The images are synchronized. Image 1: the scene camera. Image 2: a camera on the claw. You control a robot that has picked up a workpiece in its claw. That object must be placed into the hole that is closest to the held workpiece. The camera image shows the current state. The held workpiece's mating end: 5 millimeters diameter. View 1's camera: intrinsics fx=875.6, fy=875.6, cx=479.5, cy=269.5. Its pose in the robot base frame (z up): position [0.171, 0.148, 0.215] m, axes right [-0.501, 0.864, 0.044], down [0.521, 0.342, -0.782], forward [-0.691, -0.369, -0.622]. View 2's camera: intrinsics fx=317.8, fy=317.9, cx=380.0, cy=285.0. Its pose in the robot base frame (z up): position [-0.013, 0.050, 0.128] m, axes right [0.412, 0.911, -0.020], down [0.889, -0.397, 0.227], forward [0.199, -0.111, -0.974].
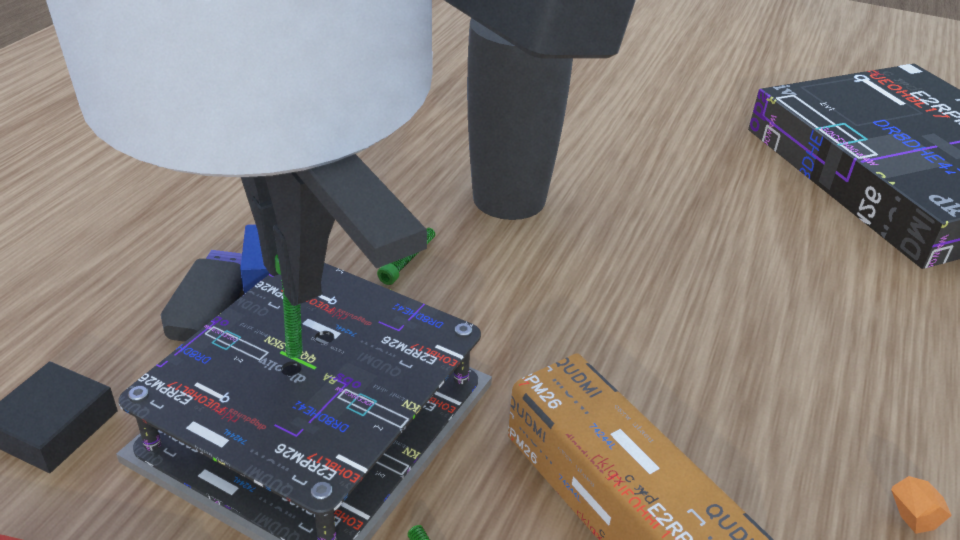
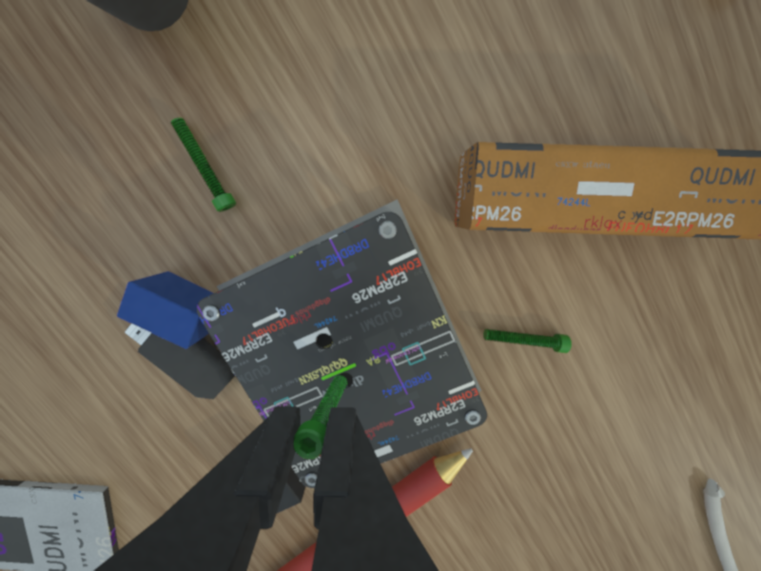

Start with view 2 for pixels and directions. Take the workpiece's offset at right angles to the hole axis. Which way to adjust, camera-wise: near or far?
Far.
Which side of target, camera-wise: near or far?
Near.
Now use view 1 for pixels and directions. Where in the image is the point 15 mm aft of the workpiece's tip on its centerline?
[292, 312]
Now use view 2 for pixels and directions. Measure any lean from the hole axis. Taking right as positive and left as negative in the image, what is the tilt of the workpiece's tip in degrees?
5°
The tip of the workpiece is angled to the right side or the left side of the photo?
It is angled to the right side.
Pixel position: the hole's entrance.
[345, 380]
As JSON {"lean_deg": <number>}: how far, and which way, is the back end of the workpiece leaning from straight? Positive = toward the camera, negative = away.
{"lean_deg": 4}
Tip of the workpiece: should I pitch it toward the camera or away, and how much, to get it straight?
Toward, 4°
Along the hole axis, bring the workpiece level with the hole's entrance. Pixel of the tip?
[341, 375]
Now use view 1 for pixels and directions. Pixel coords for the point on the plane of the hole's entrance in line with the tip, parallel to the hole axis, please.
[295, 363]
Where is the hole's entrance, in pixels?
[291, 368]
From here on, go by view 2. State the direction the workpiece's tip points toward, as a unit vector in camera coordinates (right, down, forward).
[0.10, -0.14, 0.99]
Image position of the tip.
[339, 381]
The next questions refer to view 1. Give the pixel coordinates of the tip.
[294, 353]
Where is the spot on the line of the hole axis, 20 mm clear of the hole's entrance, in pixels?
[284, 318]
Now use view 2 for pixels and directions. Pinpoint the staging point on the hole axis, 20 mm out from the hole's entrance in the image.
[336, 415]
